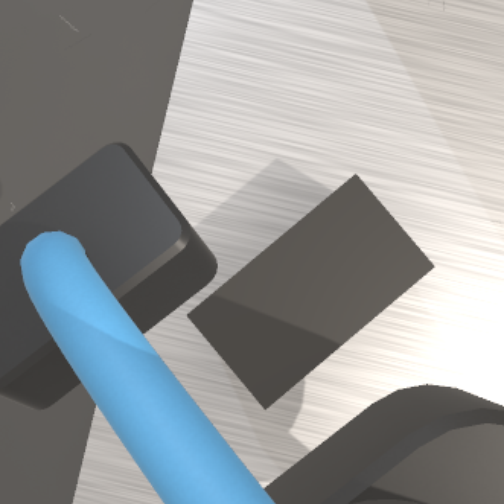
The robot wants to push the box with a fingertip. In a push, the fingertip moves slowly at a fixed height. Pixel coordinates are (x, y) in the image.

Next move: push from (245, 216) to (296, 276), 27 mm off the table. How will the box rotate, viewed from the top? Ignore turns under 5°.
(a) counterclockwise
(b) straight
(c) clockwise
b
